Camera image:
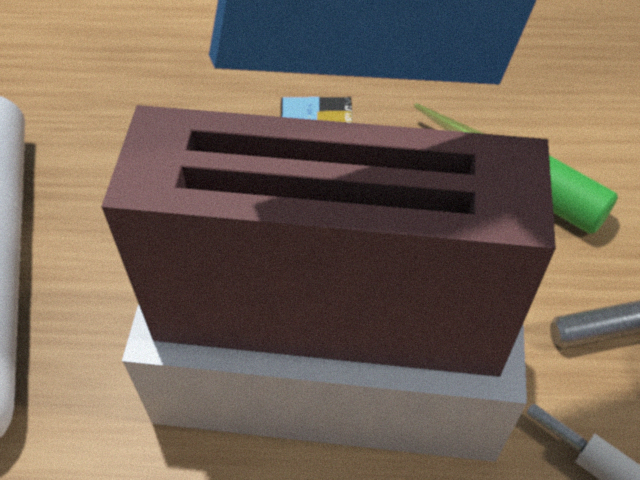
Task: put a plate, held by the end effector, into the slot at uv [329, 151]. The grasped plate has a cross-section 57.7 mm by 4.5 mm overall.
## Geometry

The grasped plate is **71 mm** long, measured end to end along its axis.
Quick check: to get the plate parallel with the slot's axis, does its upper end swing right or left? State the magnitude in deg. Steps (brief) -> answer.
Bottom at [364, 71]
10 mm back along its center line: [379, 21]
If it were straight, that would be at [366, 28]
The difference has a component of 13.2 px right
At about 5.74 px/mm, that's 13.2 / 5.74 = 2.3 mm
Its upper end leans asin(2.3 / 10) = 13° that way, so its bottom points left
=> left, 13°

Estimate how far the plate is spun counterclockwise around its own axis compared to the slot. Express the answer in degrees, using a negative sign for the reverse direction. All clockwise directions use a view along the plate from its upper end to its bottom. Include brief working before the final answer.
Across its bottom, its midline runs from [211, 62] to [494, 79]
Matched to the slot, that would run from [210, 30] to [512, 111]
So it's rolled about 24° counterclockwise
=> +24

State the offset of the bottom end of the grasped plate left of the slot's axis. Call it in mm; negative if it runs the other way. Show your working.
Bottom at [364, 71], slot at [329, 151]
Gap along the axis ≈ 20.5 mm
Pushed straight in, it lands at [359, 146]
Its miss has a component of 29.7 px right
Scale that way ≈ 4.89 px/mm
Offset = 29.7 / 4.89 = 6.1 mm
=> -6.1

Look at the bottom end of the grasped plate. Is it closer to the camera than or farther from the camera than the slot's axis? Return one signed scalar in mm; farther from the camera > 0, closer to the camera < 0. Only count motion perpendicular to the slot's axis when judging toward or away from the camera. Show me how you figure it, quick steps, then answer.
Bottom at [364, 71], slot at [329, 151]
Gap along the axis ≈ 20.5 mm
Pushed straight in, it lands at [359, 146]
Its miss has a component of 6.0 px farther from the camera
Scale that way ≈ 3.67 px/mm
Offset = 6.0 / 3.67 = 1.6 mm
=> +1.6

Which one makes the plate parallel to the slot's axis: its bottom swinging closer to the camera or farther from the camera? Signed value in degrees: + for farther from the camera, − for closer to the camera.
+16
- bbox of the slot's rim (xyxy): [186, 130, 474, 174]
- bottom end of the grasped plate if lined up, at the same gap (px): [330, 77]
